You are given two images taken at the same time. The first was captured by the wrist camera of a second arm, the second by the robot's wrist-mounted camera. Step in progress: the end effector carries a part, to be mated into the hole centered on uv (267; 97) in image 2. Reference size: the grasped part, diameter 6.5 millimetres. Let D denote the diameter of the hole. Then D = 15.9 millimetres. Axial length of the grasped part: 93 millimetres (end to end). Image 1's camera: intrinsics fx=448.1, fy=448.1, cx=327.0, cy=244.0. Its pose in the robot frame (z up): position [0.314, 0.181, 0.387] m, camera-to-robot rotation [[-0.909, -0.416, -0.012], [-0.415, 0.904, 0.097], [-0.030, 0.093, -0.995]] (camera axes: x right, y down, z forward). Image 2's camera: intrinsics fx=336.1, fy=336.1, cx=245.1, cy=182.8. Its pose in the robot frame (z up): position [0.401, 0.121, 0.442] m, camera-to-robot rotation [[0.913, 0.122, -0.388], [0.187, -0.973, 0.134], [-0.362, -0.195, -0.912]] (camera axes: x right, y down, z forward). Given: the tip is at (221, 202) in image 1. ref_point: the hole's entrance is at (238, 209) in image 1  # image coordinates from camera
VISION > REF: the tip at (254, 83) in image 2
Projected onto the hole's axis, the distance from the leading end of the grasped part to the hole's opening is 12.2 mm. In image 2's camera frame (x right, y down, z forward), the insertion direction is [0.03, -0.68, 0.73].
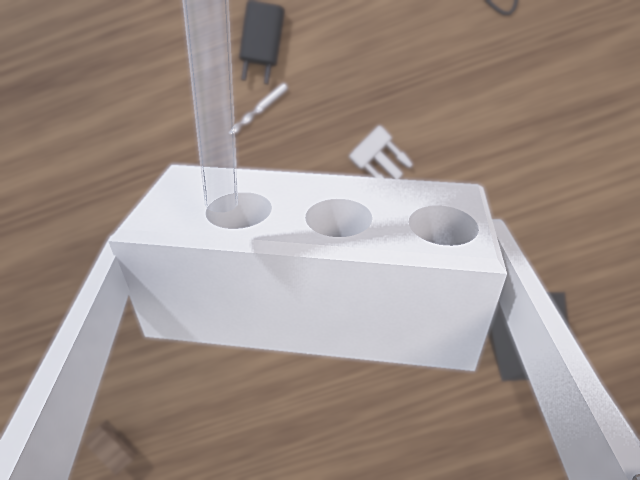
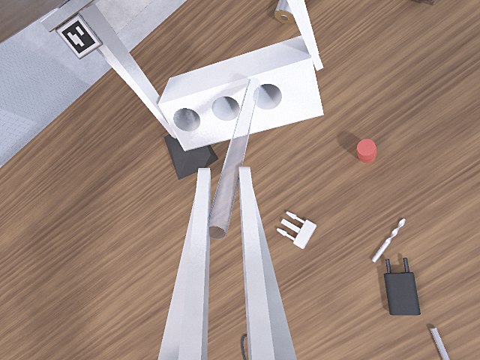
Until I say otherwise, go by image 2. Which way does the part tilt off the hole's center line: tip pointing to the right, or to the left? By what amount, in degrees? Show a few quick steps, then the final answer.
Tip at (254, 83)
50 mm back along its center line: (238, 144)
If it were straight, that would be at (251, 144)
The difference has a component of 13.4 px to the left
At about 2.61 px/mm, that's 13.4 / 2.61 = 5.1 mm
Its back end leans asin(5.1 / 50) = 6° that way, so its tip points to the right
Answer: 6° right
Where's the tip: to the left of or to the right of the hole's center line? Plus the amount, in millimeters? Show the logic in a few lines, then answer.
Tip at (254, 83), hole at (267, 97)
Gap along the axis ≈ 12.2 mm
Pushed straight in, it lands at (254, 72)
Its miss has a component of 13.1 px to the left
Scale that way ≈ 1.88 px/mm
Offset = 13.1 / 1.88 = 7.0 mm
Answer: 7.0 mm left
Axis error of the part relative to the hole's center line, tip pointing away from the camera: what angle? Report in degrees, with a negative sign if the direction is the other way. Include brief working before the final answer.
If it were straight, the part would be seen about 27° from end-on
It's seen about 27° from end-on
Its back end leans 27 - 27 = 0°
Answer: 0
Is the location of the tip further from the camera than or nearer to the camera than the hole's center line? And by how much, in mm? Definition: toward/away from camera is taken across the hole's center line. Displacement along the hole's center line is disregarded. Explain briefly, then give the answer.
Image 2: tip at (254, 83), hole at (267, 97)
Image 1: tip at (221, 202), hole at (238, 209)
Let g be the gap along the axis, d the offset away from image 2's camera, and s the offset to the right in image 2
s ≈ -6.9 mm
In image 2 it looks -6.7 mm out along the axis: 0.48 g + 0.88 d + 0.03 s = -6.7
In image 1 it looks 1.8 mm out along the axis: 0.84 g + 0.43 d + 0.33 s = 1.8
Solving: g = 12.0 mm, d = -13.9 mm
Answer: 13.9 mm nearer
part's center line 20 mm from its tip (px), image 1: (214, 105)
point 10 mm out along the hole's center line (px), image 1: (233, 173)
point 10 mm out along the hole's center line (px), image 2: (267, 106)
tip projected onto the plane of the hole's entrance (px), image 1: (229, 250)
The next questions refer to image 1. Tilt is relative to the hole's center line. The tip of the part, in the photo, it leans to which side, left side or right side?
left
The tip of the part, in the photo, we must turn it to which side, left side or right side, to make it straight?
right
